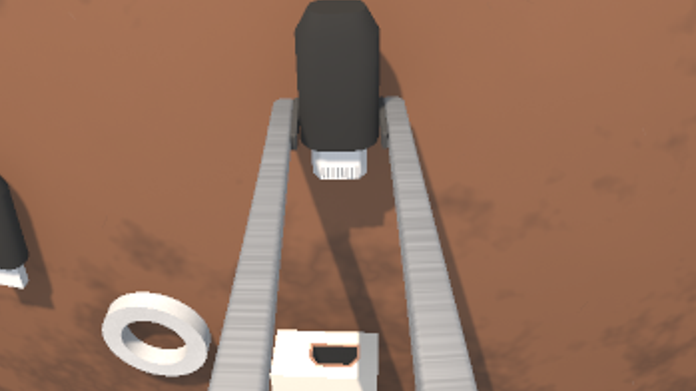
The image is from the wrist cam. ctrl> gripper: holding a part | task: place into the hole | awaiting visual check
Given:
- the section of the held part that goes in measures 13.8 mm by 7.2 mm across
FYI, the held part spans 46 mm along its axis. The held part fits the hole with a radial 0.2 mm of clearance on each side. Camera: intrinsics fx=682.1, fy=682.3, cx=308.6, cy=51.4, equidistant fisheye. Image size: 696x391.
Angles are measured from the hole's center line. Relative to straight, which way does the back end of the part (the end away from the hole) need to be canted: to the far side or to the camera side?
Far side
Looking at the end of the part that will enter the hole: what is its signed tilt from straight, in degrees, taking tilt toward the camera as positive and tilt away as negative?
-2°
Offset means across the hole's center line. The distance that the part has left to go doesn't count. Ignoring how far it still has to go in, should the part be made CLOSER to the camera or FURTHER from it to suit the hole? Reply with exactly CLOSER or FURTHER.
CLOSER
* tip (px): [340, 171]
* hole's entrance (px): [334, 355]
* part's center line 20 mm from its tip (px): [338, 105]
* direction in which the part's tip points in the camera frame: [0.04, 0.88, 0.46]
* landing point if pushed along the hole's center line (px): [342, 351]
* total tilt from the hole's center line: 2°
